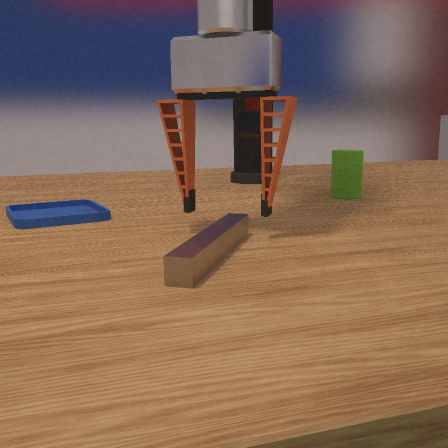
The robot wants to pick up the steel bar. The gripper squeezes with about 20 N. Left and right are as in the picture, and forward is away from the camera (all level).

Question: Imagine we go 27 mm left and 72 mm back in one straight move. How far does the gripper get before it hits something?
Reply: All the way
